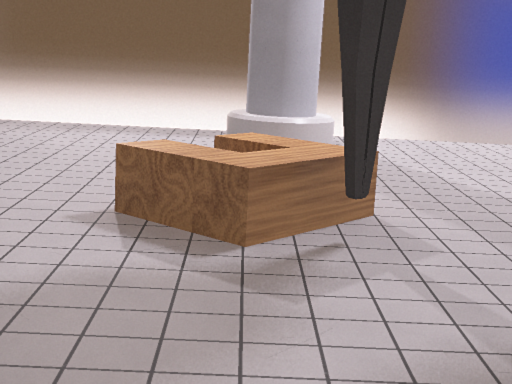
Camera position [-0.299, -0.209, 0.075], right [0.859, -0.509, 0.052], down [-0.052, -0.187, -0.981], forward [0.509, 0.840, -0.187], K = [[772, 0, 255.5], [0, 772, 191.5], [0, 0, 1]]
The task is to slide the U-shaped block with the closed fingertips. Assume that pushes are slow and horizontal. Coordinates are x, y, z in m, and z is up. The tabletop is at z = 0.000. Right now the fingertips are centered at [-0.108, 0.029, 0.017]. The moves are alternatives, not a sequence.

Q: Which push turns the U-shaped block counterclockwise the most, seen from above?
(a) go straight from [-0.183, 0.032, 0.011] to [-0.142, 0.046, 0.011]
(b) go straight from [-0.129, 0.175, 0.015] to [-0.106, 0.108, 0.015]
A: (a)

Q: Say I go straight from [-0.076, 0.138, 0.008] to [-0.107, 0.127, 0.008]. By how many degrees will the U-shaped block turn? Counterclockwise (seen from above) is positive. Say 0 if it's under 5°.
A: 13

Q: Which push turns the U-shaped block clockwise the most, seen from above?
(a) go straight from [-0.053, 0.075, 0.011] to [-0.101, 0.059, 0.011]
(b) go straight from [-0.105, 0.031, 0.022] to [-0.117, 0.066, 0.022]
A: (a)

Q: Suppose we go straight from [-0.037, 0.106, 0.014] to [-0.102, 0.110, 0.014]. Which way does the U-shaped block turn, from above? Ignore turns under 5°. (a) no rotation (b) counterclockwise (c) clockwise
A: b

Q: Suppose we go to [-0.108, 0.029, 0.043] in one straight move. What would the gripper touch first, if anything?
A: Nothing

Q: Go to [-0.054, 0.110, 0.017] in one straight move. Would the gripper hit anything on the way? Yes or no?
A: Yes
